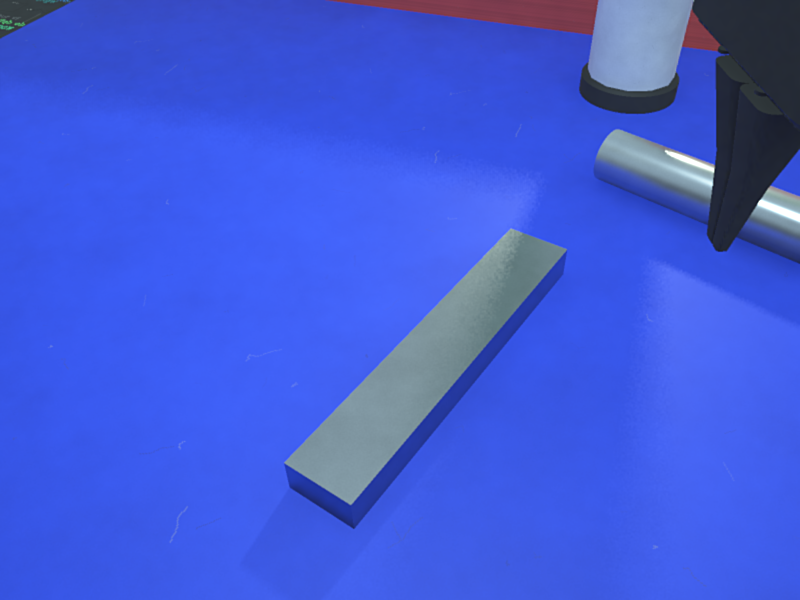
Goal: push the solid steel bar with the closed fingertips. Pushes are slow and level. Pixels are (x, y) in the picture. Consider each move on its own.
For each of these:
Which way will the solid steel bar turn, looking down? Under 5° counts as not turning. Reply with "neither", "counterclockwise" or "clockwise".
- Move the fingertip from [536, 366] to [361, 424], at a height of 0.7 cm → clockwise
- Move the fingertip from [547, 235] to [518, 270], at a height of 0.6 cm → neither
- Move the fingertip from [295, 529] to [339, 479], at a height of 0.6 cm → neither
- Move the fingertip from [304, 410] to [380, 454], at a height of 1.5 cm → counterclockwise
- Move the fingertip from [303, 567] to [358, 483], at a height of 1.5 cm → neither
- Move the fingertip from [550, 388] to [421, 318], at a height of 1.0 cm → counterclockwise
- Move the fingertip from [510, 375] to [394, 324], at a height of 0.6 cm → counterclockwise
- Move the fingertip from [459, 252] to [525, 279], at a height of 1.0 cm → clockwise
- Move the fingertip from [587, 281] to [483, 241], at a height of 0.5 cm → counterclockwise
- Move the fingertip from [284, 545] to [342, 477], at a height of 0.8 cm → neither
